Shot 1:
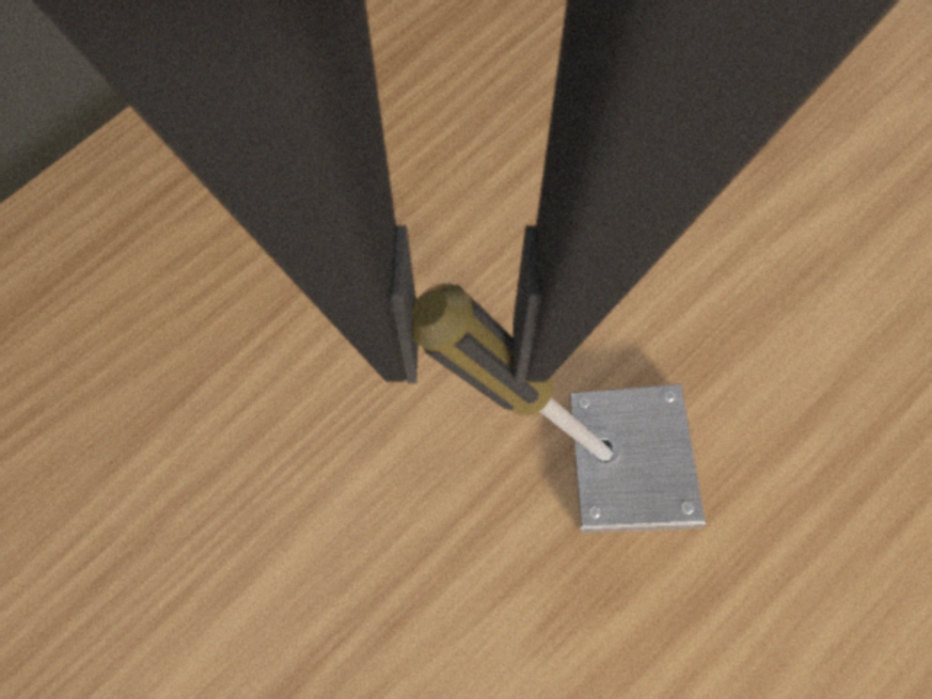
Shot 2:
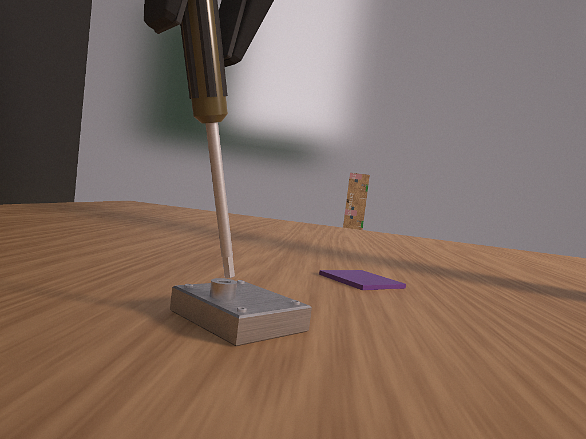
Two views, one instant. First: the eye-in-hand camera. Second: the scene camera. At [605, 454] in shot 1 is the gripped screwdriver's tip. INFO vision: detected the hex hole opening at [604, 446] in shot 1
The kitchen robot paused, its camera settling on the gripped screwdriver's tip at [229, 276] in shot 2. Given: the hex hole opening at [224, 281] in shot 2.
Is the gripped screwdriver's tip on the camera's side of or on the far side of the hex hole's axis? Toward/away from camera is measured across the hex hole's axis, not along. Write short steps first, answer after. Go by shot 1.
Shot 1: leading end at [605, 454], hex hole at [604, 446]
Shot 2: leading end at [229, 276], hex hole at [224, 281]
Let g be the gap along the axis, d the offset away from shot 1's camera, and s the offset to the right in shot 1
s ≈ 0.2 mm
In shot 1 it looks -2.7 mm out along the axis: 0.27 g + 0.96 d = -2.7
In shot 2 it looks 2.3 mm out along the axis: 0.98 g + 0.18 d + 0.12 s = 2.3
Solving: g = 3.0 mm, d = -3.7 mm
=> Camera's side
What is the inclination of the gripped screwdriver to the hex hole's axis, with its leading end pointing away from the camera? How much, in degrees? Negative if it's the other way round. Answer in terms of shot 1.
1
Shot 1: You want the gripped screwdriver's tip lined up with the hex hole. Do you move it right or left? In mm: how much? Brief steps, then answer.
Leading end at [605, 454], hex hole at [604, 446]
Gap along the axis ≈ 3.0 mm
Pushed straight in, it lands at [605, 456]
Its miss has a component of 0.5 px right
Scale that way ≈ 2.85 px/mm
Offset = 0.5 / 2.85 = 0.2 mm
=> 0.2 mm left
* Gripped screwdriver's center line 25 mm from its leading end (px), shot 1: [583, 435]
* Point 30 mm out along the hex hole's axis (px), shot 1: [603, 420]
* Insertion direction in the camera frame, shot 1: [0.22, 0.42, 0.88]
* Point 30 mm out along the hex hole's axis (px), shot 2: [231, 216]
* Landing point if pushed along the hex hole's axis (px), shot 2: [228, 283]
